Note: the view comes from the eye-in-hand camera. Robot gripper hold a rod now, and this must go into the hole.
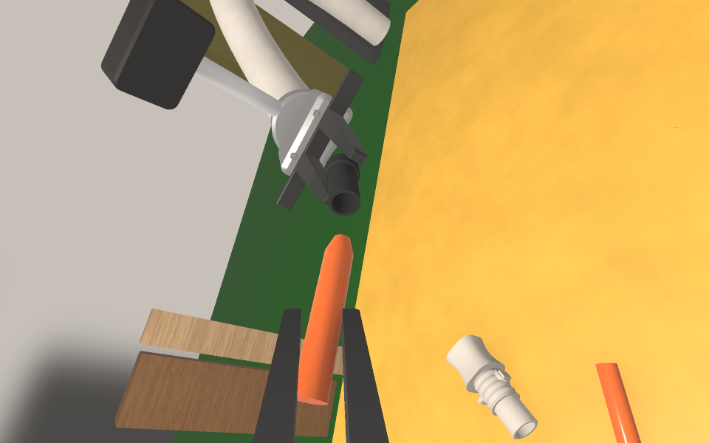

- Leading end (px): (342, 238)
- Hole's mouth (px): (344, 203)
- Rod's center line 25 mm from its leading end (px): (329, 299)
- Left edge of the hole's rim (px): (331, 204)
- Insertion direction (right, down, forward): [-0.07, -0.63, 0.78]
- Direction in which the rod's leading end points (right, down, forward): [0.15, -0.81, 0.57]
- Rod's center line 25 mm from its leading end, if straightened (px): (345, 289)
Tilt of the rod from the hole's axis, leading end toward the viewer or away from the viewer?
Toward
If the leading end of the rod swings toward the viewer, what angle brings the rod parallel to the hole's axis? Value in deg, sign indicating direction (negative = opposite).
-15
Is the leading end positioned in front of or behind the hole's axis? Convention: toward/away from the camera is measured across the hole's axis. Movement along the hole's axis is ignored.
In front
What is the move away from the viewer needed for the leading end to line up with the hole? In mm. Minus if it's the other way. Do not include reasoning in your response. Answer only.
3.1
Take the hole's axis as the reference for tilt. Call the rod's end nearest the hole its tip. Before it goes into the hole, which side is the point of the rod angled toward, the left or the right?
It's angled toward the right.
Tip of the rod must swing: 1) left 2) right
1
